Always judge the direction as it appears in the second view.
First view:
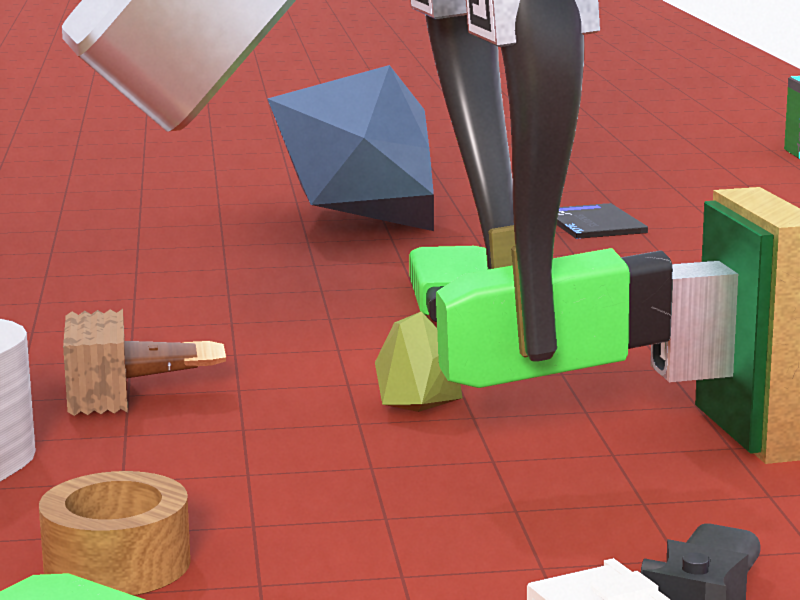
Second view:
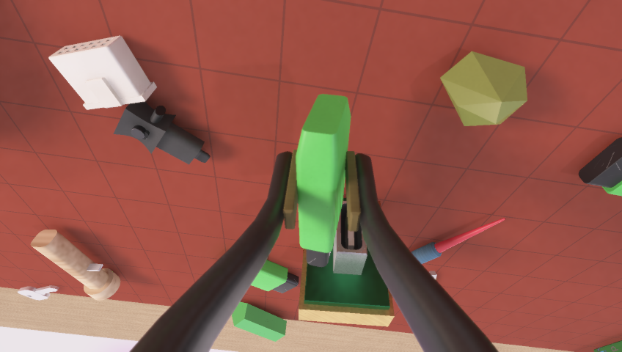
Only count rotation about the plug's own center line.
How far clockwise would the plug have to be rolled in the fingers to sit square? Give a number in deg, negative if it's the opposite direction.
-11
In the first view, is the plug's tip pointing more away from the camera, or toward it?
Away
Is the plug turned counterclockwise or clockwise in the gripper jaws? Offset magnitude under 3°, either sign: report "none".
Clockwise
